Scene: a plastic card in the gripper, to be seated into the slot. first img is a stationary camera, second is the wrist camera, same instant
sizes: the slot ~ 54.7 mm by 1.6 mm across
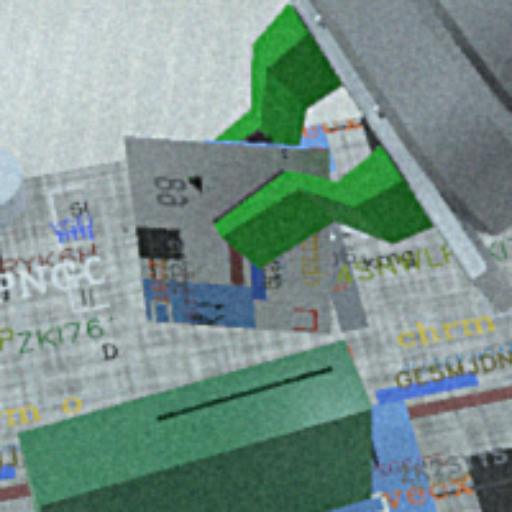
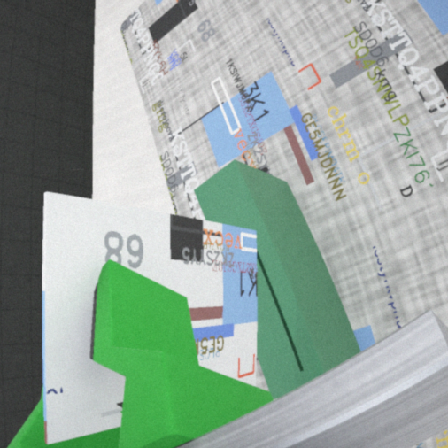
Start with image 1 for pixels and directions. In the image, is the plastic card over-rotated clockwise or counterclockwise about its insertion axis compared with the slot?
clockwise
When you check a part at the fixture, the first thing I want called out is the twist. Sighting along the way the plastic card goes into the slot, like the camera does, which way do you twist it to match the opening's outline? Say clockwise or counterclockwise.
counterclockwise
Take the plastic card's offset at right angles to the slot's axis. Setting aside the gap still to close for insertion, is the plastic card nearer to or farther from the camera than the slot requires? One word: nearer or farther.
farther
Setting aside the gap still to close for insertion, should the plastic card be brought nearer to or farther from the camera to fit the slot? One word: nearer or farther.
nearer
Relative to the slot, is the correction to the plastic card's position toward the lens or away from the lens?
Toward the lens
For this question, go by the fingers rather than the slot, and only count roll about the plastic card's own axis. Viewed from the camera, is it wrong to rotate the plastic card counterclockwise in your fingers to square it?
No
